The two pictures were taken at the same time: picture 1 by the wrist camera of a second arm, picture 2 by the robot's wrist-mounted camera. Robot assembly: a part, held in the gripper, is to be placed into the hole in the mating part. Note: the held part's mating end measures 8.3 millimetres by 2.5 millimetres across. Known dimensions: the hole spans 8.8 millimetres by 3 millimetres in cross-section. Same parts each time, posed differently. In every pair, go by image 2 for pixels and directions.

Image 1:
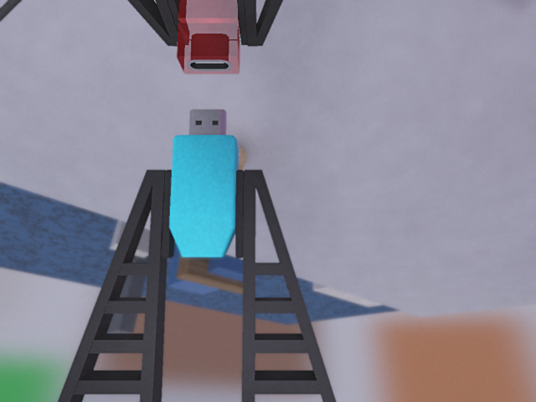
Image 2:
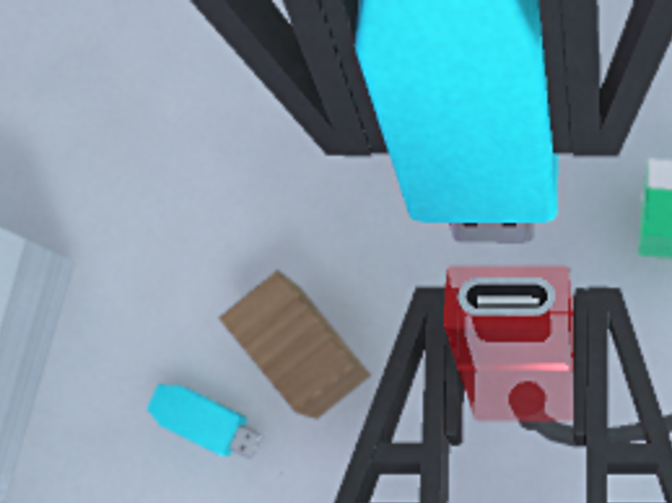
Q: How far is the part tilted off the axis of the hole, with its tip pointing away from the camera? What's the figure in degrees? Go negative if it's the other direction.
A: 0
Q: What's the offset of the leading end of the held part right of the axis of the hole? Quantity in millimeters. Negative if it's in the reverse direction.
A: 0
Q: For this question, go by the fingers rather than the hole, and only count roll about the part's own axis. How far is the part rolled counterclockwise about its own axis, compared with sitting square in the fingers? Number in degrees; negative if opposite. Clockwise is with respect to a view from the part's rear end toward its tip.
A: 0
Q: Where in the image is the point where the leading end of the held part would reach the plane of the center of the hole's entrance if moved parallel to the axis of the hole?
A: (506, 296)

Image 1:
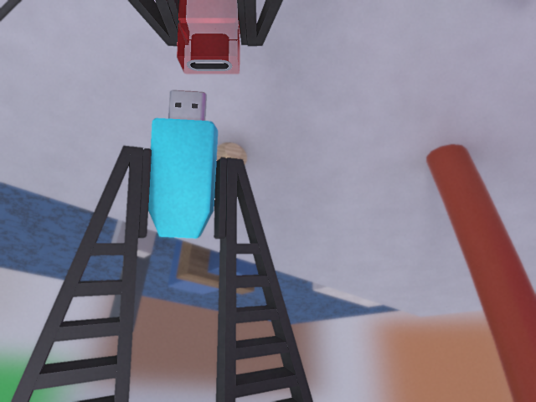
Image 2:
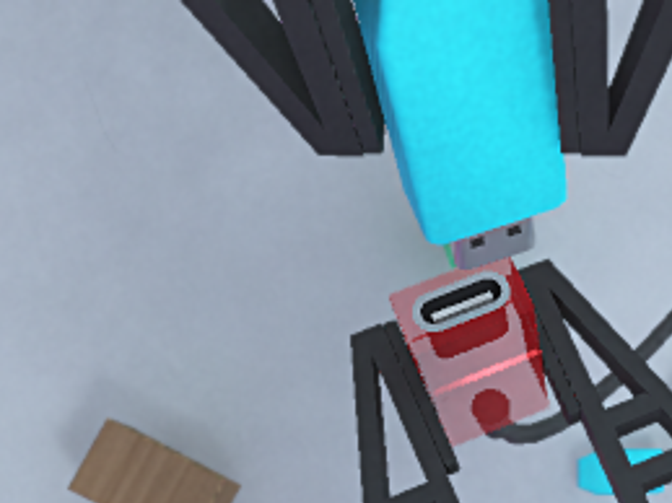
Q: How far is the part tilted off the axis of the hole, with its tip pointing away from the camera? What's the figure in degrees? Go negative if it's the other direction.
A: -9
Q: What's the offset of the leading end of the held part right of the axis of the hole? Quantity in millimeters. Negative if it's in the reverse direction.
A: 4
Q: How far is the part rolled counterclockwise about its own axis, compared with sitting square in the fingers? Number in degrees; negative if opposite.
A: 23
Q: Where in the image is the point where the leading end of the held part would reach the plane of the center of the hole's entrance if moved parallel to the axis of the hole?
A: (503, 293)

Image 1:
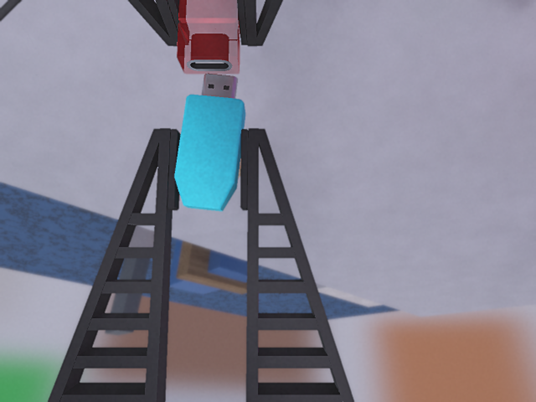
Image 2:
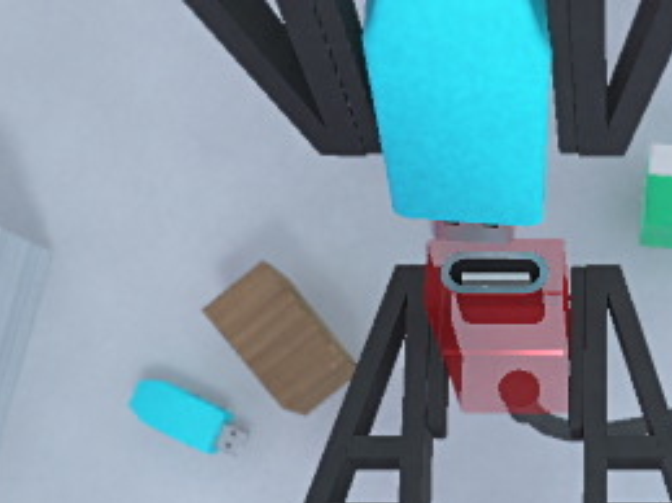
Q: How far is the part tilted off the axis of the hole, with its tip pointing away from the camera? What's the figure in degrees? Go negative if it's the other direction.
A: 2
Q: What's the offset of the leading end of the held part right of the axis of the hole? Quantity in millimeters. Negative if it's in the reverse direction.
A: -1
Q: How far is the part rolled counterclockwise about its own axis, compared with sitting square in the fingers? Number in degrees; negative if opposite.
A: 0
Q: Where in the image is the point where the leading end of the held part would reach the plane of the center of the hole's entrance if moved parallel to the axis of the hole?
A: (473, 236)
